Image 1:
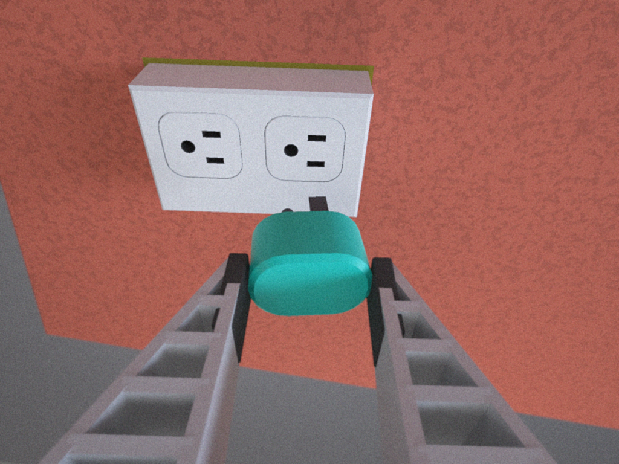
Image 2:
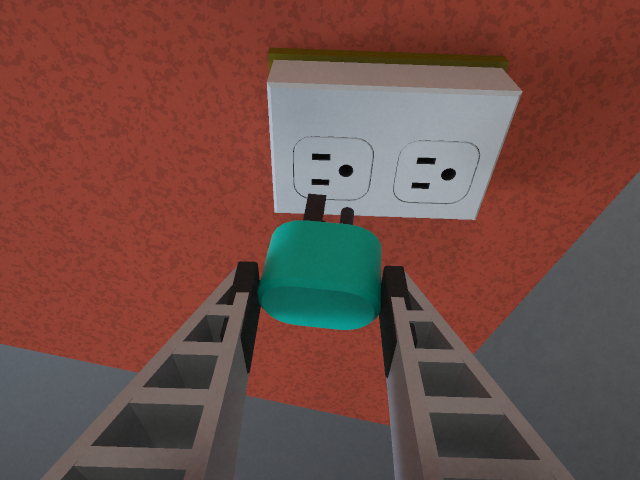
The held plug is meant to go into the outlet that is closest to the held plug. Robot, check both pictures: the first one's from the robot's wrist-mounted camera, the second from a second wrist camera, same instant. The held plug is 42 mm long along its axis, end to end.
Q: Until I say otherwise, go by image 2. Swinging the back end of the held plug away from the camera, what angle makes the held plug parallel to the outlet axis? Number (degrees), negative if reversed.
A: -6
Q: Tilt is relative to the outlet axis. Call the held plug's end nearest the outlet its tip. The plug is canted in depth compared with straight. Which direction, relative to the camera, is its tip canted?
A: Toward the camera
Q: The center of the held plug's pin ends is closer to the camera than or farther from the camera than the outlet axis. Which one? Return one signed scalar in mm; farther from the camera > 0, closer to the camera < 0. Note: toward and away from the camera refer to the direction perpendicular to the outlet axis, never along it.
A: -6
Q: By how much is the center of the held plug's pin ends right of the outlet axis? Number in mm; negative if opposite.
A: 0
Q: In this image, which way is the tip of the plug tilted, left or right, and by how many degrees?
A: Right, 5 degrees
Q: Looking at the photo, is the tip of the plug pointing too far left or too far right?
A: It's pointing too far right.
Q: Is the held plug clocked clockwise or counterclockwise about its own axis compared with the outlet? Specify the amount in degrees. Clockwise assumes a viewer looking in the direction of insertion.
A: 0 degrees
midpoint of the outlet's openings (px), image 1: [304, 151]
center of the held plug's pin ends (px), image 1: [303, 212]
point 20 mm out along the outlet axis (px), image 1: [302, 176]
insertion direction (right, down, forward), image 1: [0.02, -0.66, 0.75]
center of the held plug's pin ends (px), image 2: [331, 209]
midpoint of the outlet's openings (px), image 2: [332, 170]
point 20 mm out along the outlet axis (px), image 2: [332, 197]
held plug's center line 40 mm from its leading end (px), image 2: [318, 302]
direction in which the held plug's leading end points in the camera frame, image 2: [0.11, -0.74, 0.66]
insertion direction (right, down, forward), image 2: [0.02, -0.67, 0.75]
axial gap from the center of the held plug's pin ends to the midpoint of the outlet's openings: 36 mm
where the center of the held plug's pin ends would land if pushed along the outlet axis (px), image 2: [331, 158]
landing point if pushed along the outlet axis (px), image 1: [305, 162]
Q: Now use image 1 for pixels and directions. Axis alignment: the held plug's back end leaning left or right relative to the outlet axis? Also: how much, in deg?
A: right, 5 degrees
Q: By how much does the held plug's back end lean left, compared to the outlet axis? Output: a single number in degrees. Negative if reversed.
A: -5
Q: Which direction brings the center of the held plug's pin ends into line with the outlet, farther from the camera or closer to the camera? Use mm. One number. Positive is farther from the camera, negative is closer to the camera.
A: -6
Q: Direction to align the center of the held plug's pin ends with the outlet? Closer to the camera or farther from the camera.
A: closer
